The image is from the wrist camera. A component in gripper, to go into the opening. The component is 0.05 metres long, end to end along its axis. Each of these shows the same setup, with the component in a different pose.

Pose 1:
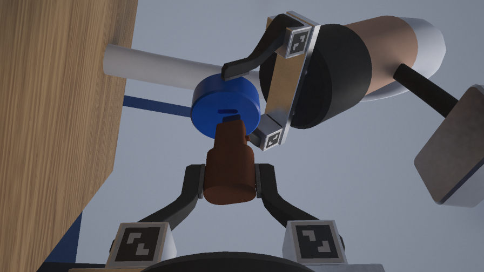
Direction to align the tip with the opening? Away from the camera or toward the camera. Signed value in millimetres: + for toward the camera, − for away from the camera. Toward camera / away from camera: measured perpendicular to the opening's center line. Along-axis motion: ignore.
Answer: -1
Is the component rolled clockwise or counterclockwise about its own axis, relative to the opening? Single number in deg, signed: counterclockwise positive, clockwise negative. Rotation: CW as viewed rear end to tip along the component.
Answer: 14.2
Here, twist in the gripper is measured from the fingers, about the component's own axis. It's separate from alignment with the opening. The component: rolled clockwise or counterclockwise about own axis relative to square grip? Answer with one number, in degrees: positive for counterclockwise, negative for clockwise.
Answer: 14.2
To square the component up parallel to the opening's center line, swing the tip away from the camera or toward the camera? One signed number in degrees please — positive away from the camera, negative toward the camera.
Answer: 0.0
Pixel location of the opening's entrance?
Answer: (227, 111)
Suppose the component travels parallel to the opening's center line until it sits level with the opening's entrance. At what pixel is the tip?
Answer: (231, 109)

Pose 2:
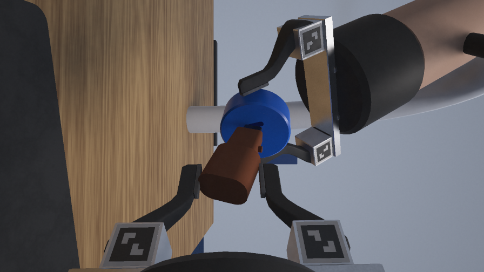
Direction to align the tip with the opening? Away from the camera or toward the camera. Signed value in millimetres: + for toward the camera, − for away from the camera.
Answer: 0
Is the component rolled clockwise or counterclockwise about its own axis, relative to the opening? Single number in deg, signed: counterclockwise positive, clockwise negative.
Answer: -19.7
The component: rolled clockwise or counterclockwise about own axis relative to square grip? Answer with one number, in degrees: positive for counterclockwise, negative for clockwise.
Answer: 0.7
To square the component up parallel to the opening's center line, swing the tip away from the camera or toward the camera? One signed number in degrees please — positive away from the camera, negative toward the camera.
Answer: -0.8
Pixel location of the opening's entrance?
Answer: (253, 125)
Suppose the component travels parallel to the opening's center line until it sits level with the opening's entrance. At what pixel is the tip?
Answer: (253, 125)

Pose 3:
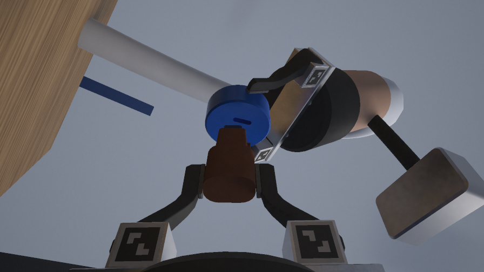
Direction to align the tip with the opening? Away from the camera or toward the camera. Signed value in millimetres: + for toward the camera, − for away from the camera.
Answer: -5
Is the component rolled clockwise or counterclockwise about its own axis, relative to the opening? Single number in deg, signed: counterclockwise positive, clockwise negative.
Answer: 17.1
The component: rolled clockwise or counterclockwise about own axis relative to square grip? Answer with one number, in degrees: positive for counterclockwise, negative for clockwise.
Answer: -0.2
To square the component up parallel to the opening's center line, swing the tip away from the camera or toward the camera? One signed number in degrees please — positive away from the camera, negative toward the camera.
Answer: -9.5
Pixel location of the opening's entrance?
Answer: (242, 121)
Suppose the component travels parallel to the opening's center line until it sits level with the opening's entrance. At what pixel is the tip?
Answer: (233, 114)

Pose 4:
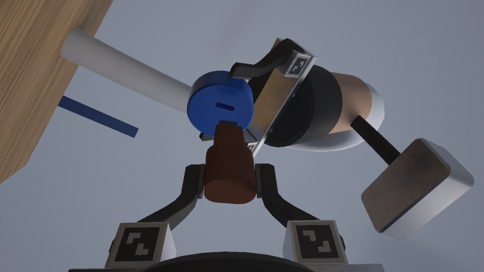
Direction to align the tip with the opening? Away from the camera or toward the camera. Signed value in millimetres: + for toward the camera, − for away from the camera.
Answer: 1
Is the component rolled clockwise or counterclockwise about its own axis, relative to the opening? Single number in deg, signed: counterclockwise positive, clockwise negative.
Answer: 8.2
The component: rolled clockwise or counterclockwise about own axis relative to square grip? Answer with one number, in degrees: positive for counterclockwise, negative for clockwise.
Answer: -10.9
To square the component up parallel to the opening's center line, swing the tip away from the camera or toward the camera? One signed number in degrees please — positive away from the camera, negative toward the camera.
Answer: 0.6
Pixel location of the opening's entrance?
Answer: (225, 106)
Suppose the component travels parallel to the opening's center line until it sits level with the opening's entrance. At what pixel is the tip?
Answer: (228, 107)

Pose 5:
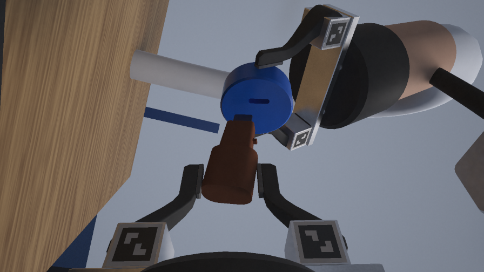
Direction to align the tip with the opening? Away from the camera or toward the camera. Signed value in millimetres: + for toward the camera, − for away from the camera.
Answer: 6
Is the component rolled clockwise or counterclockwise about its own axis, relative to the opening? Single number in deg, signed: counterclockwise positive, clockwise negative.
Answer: 7.1
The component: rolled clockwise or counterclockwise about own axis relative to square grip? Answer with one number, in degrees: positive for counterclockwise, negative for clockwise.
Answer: 8.0
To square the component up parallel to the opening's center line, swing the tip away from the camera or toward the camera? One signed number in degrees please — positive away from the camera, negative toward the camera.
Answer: 5.7
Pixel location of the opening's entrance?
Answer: (258, 101)
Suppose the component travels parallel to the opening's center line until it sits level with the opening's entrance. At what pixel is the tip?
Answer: (244, 108)

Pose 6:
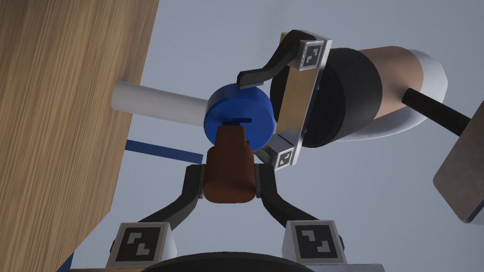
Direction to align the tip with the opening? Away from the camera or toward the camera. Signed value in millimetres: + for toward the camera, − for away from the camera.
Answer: 2
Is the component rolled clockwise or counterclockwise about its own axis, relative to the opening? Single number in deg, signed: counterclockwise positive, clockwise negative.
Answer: 0.7
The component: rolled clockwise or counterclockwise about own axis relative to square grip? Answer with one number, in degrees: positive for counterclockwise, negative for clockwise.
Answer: 0.0
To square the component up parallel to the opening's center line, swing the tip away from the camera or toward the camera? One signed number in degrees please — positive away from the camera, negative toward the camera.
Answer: 2.0
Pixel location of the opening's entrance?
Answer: (241, 120)
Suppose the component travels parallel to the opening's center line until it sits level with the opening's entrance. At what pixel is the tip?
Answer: (231, 122)

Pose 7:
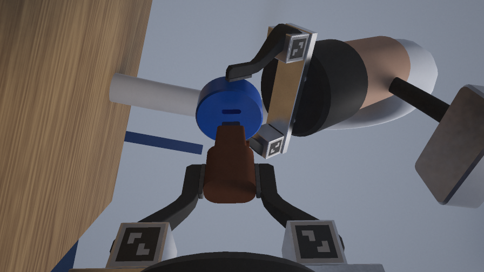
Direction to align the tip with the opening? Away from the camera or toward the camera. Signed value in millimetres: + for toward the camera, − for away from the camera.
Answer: 0
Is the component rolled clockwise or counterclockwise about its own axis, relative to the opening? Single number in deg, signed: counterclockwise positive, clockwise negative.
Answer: 0.0
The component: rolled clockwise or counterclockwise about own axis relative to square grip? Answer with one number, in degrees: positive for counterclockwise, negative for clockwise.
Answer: 0.0
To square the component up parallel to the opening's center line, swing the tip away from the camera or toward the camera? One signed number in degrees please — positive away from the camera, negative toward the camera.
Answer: 0.0
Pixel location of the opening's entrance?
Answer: (231, 111)
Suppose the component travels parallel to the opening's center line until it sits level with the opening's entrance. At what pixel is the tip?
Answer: (231, 111)

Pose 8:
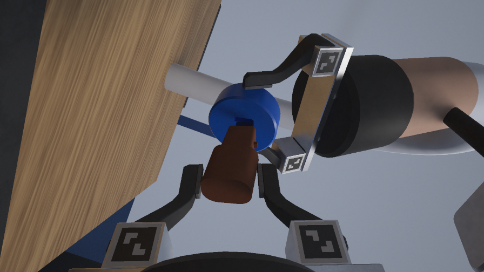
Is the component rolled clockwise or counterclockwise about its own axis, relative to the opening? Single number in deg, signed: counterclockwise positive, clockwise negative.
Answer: 6.0
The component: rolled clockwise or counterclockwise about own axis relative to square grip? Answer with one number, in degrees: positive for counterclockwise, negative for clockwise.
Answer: 6.0
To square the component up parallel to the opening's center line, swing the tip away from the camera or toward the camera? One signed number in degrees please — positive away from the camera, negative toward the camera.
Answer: -1.1
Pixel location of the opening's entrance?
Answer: (243, 120)
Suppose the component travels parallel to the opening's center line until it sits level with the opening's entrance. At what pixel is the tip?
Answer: (245, 121)
